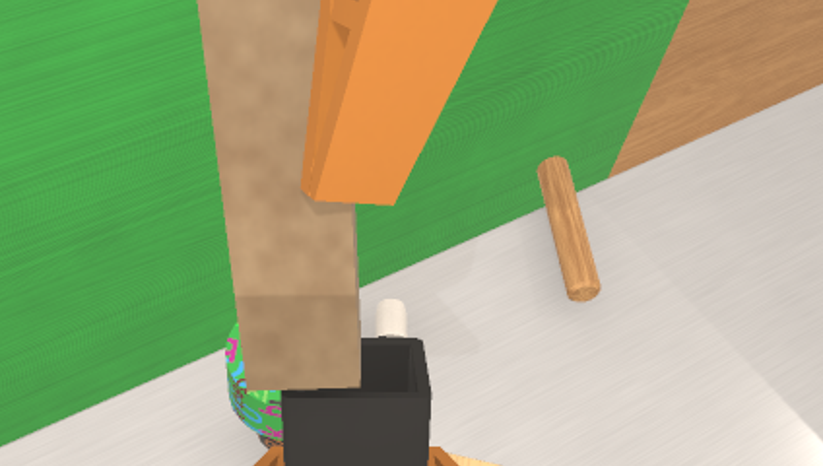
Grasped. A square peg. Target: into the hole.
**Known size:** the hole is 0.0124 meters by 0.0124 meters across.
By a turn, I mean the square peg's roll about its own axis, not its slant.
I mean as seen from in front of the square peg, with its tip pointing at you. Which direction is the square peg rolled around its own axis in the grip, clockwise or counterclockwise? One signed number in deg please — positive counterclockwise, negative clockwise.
26
